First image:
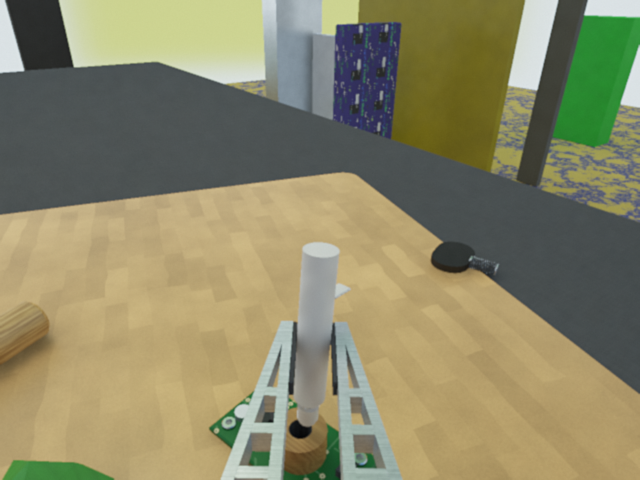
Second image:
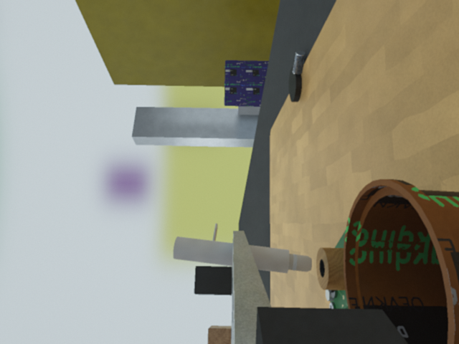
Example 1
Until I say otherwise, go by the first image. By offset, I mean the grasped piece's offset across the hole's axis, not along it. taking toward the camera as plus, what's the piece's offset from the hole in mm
+1 mm

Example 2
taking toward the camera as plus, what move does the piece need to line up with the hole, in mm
-1 mm

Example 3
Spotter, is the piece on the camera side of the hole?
Yes

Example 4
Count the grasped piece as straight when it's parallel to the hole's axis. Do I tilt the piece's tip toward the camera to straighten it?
No.

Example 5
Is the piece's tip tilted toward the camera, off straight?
Yes.

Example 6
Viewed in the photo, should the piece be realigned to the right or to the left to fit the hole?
Left

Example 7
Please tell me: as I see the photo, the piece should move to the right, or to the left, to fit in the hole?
To the left

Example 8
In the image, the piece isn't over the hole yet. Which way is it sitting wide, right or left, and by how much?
Right, 2 mm

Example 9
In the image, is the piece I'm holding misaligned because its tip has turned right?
No

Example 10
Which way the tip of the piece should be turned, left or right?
It should be turned to the right.

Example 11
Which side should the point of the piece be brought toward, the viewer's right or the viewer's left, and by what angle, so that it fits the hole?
The viewer's right, 3°
